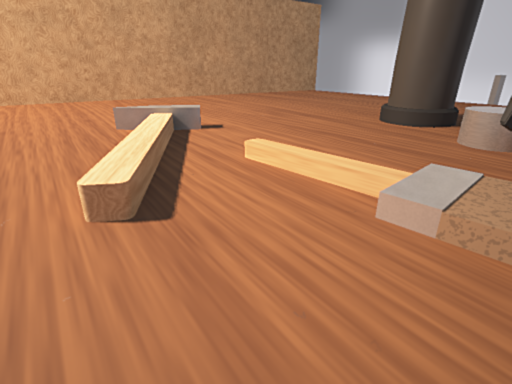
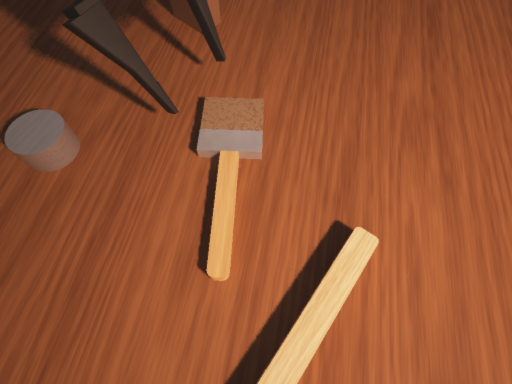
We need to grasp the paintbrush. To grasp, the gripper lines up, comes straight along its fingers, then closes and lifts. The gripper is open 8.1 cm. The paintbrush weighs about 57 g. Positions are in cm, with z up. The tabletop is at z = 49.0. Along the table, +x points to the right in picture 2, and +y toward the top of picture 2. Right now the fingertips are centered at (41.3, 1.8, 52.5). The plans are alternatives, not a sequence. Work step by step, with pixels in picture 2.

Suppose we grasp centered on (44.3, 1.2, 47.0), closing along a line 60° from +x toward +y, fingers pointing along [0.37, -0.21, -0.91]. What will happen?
Open fingertips: (213, 149) and (250, 102)
Their height above the table: -2.0 cm
Way in: a finger hits the paintbrush at (200, 127).
Answer: A finger hits the paintbrush on the way in.

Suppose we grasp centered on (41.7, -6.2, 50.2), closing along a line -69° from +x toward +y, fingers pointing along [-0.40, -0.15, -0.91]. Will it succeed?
Open fingertips: (189, 132) and (212, 198)
Their height above the table: 1.2 cm
Way in: a finger hits the paintbrush at (219, 196).
Answer: No

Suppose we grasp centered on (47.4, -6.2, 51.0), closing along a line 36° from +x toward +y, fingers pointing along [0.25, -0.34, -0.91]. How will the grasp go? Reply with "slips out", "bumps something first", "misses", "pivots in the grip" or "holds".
Open fingertips: (223, 180) and (292, 138)
Their height above the table: 2.0 cm
Way in: clear.
Between the pads: nothing. They close 0.5 cm short of it.
Answer: misses

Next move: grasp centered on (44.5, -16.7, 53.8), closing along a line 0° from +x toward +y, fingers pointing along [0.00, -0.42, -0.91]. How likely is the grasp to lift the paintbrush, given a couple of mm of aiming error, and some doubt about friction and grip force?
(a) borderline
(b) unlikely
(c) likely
Open fingertips: (163, 260) and (277, 260)
Their height above the table: 4.8 cm
Way in: clear.
Between the pads: nothing. They close 8.0 cm to the side of it.
Answer: b
